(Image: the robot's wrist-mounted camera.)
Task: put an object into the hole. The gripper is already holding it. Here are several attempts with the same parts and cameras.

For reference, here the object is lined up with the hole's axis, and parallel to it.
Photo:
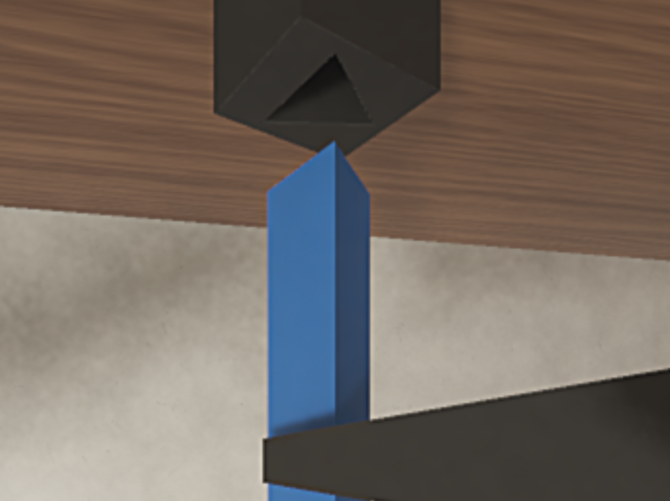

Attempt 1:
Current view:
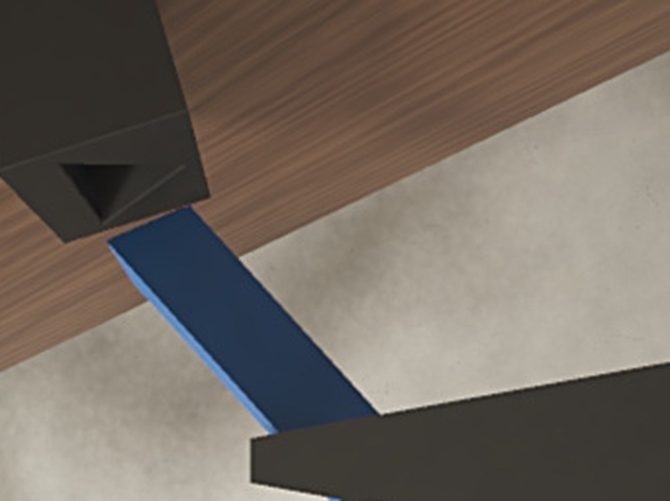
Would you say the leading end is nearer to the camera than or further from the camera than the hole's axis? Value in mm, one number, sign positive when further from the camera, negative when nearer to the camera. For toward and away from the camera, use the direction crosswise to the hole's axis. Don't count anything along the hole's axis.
+12.9
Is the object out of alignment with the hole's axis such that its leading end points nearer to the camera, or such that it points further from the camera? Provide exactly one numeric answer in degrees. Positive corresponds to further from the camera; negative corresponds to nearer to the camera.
+4
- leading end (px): (142, 242)
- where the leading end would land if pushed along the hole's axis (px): (131, 208)

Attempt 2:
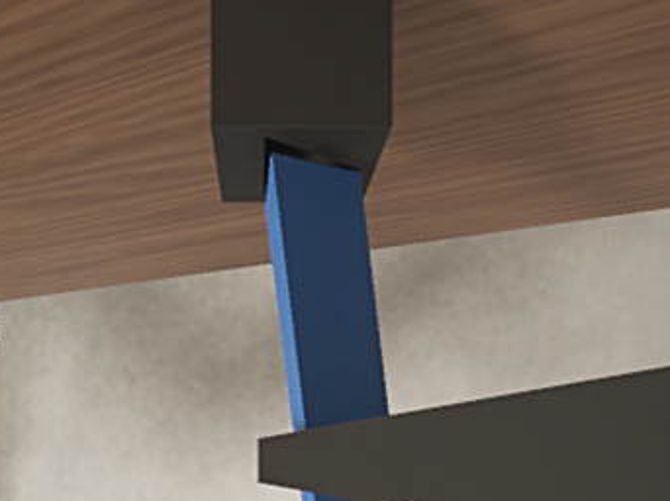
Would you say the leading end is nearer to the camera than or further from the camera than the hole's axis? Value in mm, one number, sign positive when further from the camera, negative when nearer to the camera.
-8.4
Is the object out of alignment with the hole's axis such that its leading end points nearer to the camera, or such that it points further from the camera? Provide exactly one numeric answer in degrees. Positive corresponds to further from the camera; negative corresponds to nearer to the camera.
-1
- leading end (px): (298, 176)
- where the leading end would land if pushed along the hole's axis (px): (298, 154)
